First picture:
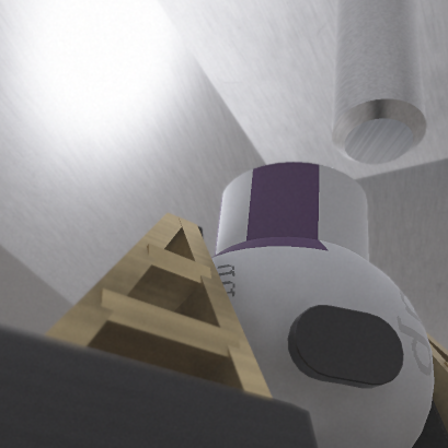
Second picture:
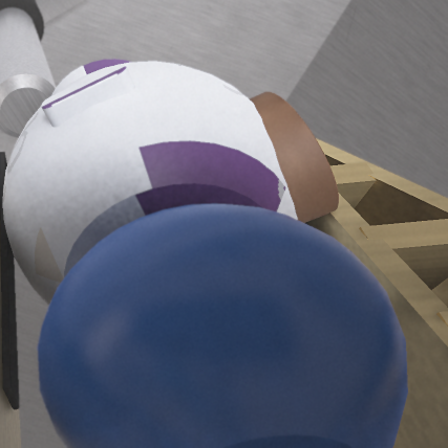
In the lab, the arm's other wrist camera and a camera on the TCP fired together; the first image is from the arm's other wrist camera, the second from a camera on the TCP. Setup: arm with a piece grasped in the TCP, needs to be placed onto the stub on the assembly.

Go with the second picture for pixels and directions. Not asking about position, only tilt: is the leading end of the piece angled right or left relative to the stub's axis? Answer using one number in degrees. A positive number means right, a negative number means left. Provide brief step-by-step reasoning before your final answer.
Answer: Leading end at (106, 117)
30 mm back along its center line: (167, 263)
If it were straight, that would be at (186, 267)
The difference has a component of 17.3 px left
At about 11.74 px/mm, that's 17.3 / 11.74 = 1.5 mm
Its back end leans asin(1.5 / 30) = 3° that way, so its leading end points right
=> 3
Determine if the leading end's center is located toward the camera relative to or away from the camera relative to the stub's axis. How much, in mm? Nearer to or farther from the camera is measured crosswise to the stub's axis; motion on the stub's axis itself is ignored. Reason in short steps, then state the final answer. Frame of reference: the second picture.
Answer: The second picture: leading end at (106, 117), stub at (26, 111)
The first picture: leading end at (291, 204), stub at (377, 142)
Let g be the gap along the axis, d the offset away from the second picture's camera, and s the offset to the right in the second picture
s ≈ 11.8 mm
In the second picture it looks 2.9 mm out along the axis: 0.43 g + 0.89 d - 0.15 s = 2.9
In the first picture it looks 6.5 mm out along the axis: 0.73 g - 0.53 d - 0.43 s = 6.5
Solving: g = 14.6 mm, d = -1.8 mm
=> toward, 1.8 mm
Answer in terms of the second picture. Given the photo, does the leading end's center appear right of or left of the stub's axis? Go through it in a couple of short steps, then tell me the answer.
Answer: Leading end at (106, 117), stub at (26, 111)
Gap along the axis ≈ 14.7 mm
Pushed straight on, it lands at (87, 80)
Its miss has a component of 67.7 px right
Scale that way ≈ 5.73 px/mm
Offset = 67.7 / 5.73 = 11.8 mm
=> right
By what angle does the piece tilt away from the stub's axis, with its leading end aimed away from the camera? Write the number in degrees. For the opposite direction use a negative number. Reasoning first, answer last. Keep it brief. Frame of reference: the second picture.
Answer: If it were straight, the piece would be seen about 29° from end-on
It's seen about 27° from end-on
Its back end leans 29 - 27 = 2° toward the camera, so its leading end points away from the camera
=> 2
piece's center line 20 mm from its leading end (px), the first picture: (284, 358)
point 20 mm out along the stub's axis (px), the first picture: (380, 262)
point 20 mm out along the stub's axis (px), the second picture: (36, 172)
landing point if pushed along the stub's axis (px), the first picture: (298, 121)
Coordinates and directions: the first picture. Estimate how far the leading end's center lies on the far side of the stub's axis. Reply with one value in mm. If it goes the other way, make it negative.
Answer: -5.0
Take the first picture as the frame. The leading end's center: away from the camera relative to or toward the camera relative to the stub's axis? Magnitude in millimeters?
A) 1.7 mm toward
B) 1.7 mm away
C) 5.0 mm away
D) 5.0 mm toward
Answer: D
